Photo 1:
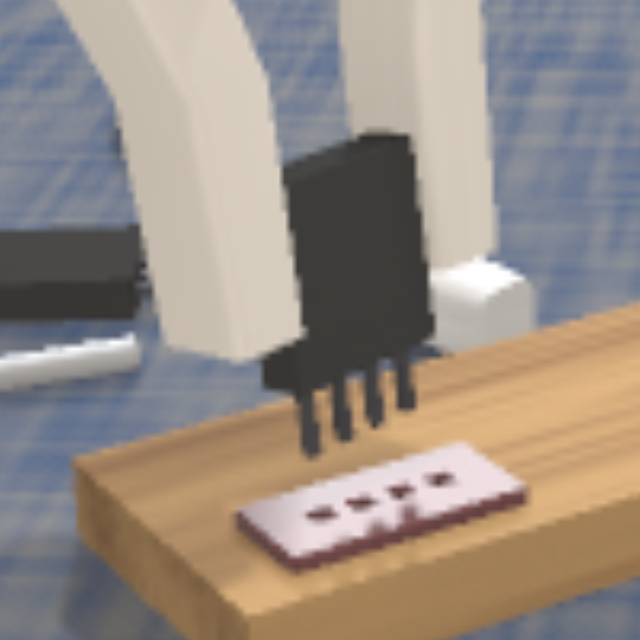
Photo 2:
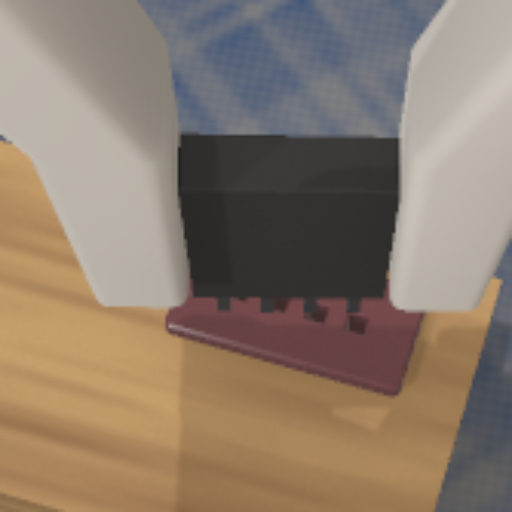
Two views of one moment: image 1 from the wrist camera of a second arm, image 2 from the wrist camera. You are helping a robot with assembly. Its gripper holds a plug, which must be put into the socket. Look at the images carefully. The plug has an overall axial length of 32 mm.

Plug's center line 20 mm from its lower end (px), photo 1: [339, 264]

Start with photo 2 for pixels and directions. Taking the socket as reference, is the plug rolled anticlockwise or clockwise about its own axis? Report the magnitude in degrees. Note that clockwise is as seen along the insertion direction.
Anticlockwise, 17 degrees

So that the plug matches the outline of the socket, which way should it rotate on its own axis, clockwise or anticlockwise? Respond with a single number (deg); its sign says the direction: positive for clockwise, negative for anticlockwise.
17

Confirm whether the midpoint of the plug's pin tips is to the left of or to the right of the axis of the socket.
Left

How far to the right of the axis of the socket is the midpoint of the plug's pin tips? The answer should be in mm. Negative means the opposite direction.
-1.1
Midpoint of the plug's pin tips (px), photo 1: [361, 432]
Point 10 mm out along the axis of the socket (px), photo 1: [377, 416]
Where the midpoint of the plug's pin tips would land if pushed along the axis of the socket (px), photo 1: [364, 484]
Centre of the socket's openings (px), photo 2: [298, 306]
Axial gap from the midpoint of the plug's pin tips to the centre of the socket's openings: 6.5 mm
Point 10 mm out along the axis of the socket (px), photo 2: [299, 261]

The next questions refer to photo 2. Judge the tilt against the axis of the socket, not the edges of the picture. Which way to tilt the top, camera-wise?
Away from the camera.

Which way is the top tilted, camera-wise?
Toward the camera.

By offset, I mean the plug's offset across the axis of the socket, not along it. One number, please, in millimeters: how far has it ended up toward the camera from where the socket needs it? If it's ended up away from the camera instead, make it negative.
+3.9 mm

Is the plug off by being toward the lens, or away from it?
Toward the lens, 3.9 mm.
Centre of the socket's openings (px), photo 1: [381, 497]
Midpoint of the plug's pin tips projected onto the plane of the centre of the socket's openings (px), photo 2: [288, 333]
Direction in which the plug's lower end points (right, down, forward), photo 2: [-0.04, 0.24, 0.97]
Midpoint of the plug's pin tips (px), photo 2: [289, 306]
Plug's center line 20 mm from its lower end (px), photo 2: [289, 224]

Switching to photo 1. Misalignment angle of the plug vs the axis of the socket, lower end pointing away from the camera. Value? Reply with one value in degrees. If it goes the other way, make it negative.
-4

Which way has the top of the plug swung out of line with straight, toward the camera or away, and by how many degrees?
Away from the camera, 4°

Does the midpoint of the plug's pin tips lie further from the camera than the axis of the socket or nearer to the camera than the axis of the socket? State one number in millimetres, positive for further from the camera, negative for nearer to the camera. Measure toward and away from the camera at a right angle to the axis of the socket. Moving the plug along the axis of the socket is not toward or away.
3.6

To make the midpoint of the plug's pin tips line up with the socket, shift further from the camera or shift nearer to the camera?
Nearer
